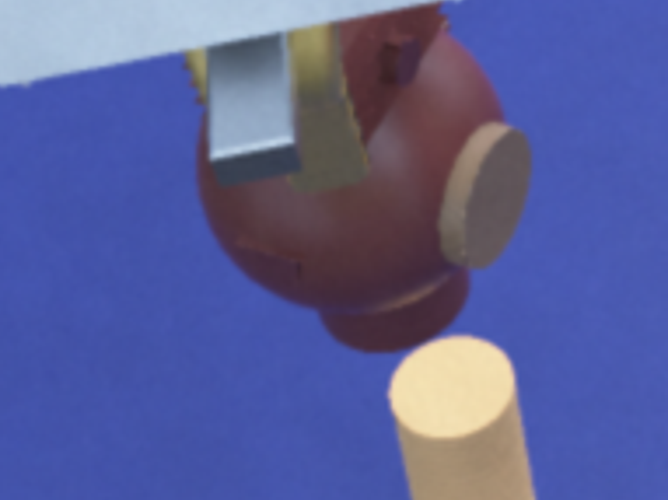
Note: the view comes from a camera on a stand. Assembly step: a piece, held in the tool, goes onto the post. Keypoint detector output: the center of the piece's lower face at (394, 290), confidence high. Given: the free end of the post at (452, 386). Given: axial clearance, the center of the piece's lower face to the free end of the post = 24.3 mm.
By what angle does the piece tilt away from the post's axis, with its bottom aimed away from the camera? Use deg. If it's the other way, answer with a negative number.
2
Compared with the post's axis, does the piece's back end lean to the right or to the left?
left
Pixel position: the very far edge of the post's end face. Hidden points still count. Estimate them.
(442, 339)
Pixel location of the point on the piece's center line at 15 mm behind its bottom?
(375, 227)
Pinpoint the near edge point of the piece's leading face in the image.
(406, 351)
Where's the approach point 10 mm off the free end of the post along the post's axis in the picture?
(444, 345)
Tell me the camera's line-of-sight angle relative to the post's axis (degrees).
38
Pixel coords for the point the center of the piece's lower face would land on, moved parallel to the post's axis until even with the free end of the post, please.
(415, 392)
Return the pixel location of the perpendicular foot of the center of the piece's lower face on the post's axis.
(432, 284)
